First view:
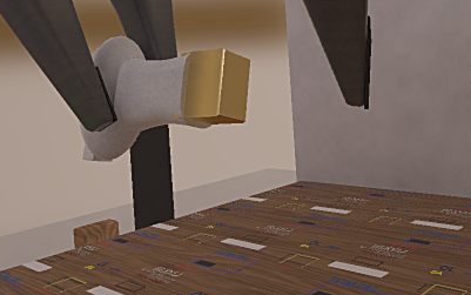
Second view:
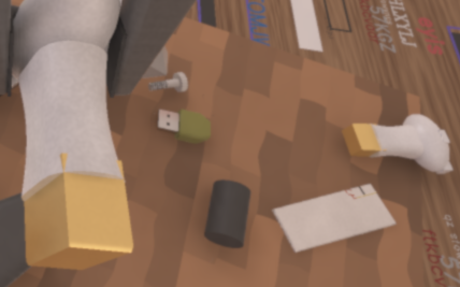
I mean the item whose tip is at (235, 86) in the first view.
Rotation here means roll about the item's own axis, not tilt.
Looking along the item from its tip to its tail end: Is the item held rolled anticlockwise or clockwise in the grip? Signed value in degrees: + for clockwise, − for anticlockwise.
+17.4
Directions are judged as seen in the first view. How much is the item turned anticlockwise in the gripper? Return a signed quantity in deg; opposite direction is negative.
-17.4
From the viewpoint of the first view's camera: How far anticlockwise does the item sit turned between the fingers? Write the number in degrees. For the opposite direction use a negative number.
-17.4
